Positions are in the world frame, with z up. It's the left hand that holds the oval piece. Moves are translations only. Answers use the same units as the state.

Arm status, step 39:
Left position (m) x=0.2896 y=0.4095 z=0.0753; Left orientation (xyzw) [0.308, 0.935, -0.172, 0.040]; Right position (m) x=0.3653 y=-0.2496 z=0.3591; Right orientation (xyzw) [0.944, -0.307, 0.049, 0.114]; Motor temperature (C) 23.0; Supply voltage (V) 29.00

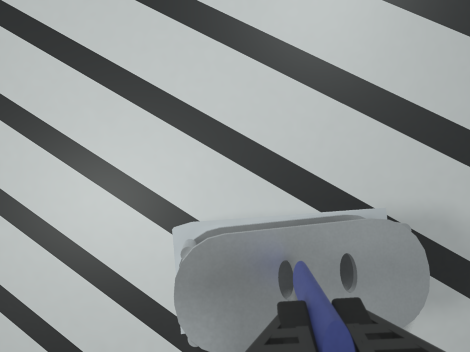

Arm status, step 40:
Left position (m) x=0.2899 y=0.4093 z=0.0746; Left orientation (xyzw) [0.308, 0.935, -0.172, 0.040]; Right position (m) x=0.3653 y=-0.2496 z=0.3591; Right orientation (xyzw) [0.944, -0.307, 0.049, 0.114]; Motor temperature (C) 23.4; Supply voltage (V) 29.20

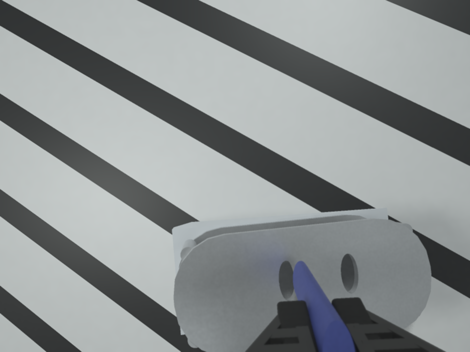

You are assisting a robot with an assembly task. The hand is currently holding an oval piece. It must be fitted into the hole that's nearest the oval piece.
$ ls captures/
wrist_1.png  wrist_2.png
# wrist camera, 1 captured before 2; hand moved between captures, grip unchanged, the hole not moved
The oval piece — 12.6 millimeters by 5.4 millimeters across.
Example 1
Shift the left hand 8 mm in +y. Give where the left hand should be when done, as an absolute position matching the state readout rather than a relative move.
x=0.2899 y=0.4173 z=0.0746
